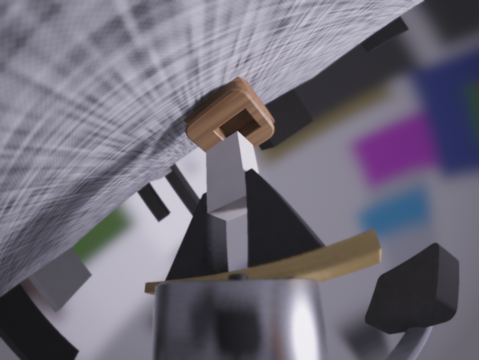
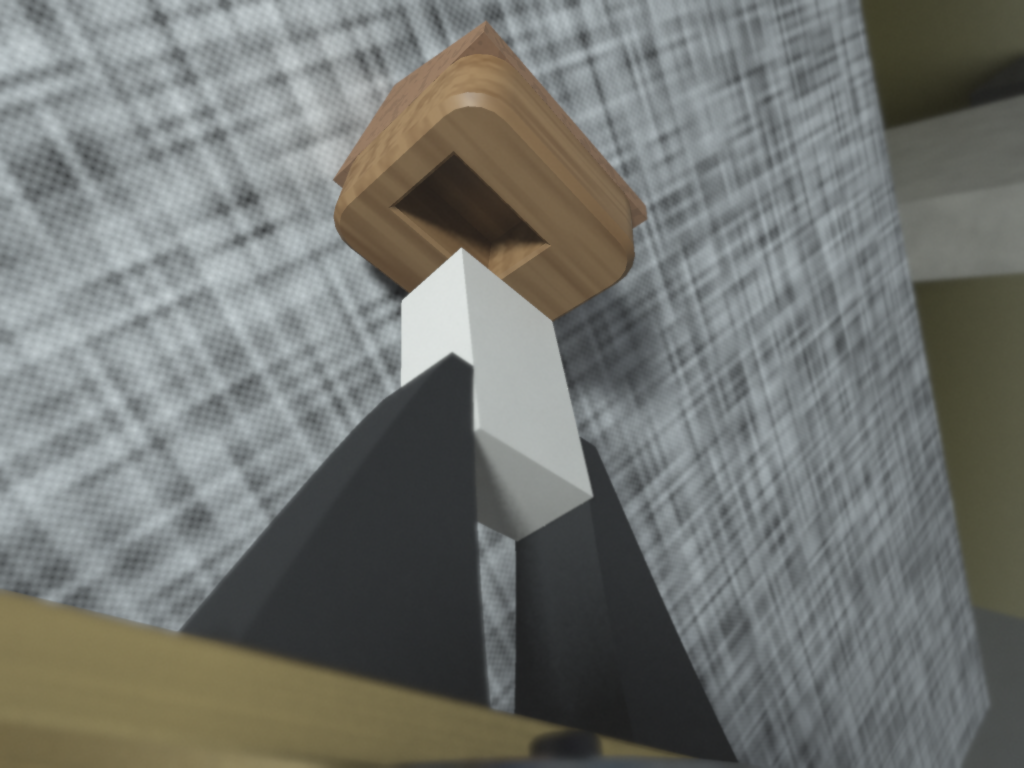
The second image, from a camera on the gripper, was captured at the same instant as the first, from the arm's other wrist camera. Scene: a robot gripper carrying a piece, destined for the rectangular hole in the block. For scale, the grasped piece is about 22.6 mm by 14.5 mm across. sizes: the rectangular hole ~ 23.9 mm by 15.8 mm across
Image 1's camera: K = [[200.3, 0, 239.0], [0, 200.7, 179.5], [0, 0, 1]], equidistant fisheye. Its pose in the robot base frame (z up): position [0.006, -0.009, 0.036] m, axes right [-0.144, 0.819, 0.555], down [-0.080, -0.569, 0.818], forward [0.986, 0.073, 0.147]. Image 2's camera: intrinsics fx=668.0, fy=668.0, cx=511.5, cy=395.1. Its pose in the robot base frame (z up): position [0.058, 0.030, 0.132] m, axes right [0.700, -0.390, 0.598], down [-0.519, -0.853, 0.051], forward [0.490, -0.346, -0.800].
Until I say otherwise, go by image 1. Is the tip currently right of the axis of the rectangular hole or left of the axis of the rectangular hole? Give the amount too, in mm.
5.5 mm left
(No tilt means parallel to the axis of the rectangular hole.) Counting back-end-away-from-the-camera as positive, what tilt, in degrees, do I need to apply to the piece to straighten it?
-10 degrees
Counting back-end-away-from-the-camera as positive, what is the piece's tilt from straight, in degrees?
10 degrees
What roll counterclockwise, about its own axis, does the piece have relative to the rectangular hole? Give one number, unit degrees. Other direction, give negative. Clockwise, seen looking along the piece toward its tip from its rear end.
0
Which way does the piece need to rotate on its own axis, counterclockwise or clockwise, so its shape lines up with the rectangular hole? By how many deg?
0 degrees
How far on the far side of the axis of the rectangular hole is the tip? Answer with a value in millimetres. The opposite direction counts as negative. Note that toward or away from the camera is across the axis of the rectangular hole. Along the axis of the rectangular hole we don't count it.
2.2
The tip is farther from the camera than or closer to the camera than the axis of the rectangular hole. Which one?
Farther
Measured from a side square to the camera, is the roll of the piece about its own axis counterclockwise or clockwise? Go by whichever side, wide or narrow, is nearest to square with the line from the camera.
Counterclockwise
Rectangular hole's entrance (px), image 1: (237, 128)
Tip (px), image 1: (229, 148)
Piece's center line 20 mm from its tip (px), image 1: (232, 177)
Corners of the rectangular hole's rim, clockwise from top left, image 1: (214, 131), (244, 109), (259, 126), (230, 146)
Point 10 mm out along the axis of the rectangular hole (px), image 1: (238, 137)
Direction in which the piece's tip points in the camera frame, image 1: [-0.11, -0.82, 0.56]
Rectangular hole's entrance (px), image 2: (471, 227)
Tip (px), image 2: (479, 311)
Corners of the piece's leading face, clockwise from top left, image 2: (401, 300), (461, 247), (552, 321), (493, 365)
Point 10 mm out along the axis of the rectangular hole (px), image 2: (465, 261)
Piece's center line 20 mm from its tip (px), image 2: (488, 393)
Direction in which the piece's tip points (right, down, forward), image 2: [-0.11, -0.72, 0.69]
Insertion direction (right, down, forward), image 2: [0.06, -0.76, 0.64]
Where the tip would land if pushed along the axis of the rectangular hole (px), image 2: (487, 250)
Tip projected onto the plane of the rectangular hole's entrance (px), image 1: (228, 132)
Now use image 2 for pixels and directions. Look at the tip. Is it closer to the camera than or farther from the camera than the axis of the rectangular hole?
Farther
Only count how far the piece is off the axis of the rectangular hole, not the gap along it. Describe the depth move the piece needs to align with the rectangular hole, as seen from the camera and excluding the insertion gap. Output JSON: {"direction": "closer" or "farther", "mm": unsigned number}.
{"direction": "closer", "mm": 4.6}
